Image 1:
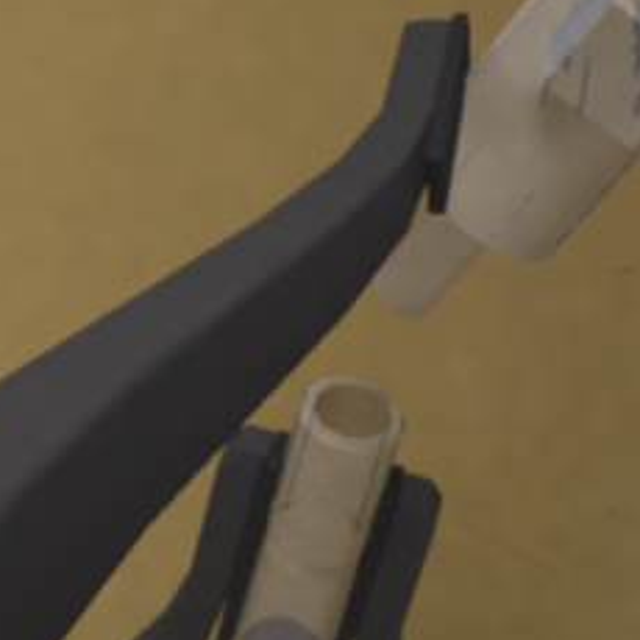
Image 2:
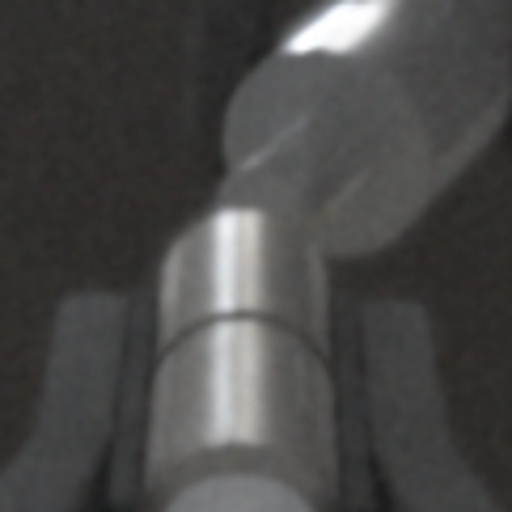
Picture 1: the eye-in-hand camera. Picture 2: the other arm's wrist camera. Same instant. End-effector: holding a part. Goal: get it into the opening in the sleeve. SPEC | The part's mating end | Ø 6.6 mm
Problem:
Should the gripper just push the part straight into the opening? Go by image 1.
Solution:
No. Tilt the part's back end 21 degrees to the left, pivoting on its tip. Shift the part 0.001 m to the left and 0.001 m toward the viewer. Then push it straight in.
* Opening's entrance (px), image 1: (353,410)
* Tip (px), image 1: (400,292)
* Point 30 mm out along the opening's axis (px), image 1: (432,146)
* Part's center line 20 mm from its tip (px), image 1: (529,142)
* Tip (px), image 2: (261,212)
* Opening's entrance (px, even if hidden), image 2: (244,284)
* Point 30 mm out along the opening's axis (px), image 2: (247,116)
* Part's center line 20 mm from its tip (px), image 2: (354,127)
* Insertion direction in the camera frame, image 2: [-0.02, 0.32, -0.95]
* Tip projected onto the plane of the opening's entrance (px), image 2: (260,297)
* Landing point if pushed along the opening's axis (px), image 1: (365,408)
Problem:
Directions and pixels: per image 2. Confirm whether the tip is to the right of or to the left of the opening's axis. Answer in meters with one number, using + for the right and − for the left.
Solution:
+0.001
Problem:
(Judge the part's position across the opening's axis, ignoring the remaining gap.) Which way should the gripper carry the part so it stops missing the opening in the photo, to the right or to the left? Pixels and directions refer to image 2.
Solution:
It should carry it to the left.
